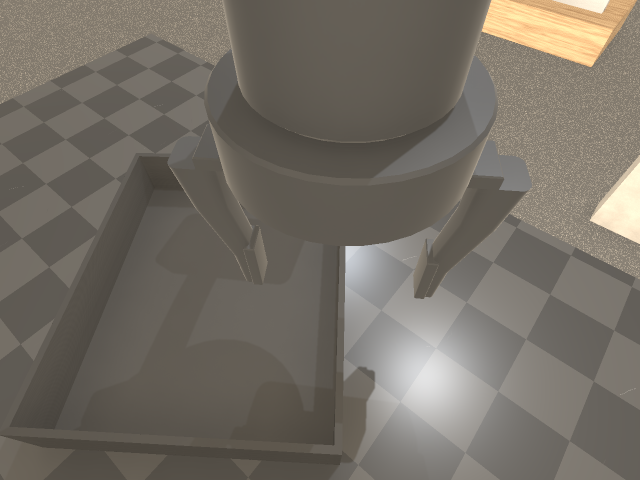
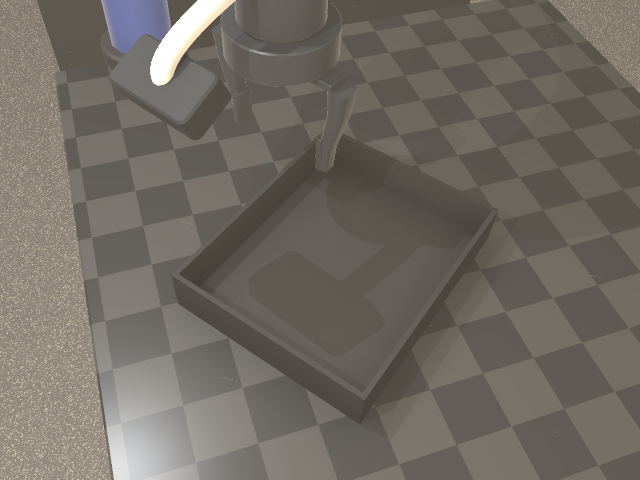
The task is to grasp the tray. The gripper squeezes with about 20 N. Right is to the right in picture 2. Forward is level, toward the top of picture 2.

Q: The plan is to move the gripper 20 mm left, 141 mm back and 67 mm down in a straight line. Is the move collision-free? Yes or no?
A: No
